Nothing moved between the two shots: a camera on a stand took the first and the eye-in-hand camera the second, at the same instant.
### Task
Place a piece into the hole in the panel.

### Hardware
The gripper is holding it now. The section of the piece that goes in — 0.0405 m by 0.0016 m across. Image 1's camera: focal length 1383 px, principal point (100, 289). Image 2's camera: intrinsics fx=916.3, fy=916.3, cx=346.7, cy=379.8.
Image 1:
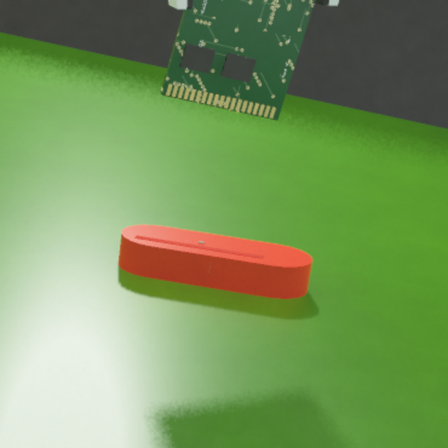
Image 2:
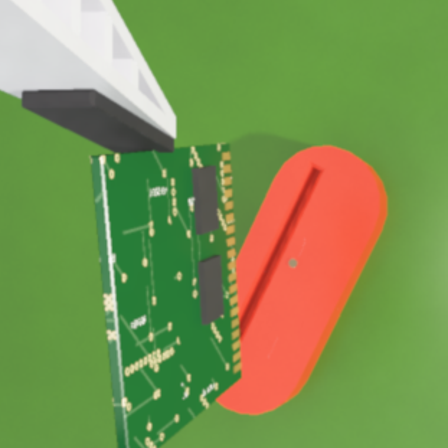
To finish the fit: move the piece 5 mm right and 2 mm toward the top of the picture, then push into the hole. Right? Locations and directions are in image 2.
Not yet. That move goes the wrong way. Swing the piece's rear end 9° toward the top of the picture, pivoting on its leading end. Turn it 26° clockwise, as seen from its rear end. Move the piece 5 mm left and 2 mm toward the top of the picture. Then slide it straight in.
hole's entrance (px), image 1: (199, 247)
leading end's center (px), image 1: (219, 107)
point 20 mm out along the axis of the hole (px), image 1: (207, 187)
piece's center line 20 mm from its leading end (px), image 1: (237, 46)
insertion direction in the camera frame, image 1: [-0.10, 0.94, 0.33]
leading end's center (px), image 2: (232, 264)
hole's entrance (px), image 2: (275, 253)
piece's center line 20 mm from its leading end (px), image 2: (187, 285)
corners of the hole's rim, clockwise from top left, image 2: (311, 165), (320, 170), (240, 338), (231, 333)
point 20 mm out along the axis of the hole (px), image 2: (248, 252)
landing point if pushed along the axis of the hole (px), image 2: (296, 264)
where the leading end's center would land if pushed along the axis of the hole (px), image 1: (201, 242)

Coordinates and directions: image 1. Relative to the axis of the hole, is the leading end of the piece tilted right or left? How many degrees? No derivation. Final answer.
9° left

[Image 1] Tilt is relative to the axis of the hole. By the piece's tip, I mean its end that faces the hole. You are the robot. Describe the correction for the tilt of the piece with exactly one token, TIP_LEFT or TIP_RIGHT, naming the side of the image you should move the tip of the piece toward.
TIP_RIGHT

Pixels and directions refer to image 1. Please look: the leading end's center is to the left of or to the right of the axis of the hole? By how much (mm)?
1 mm right
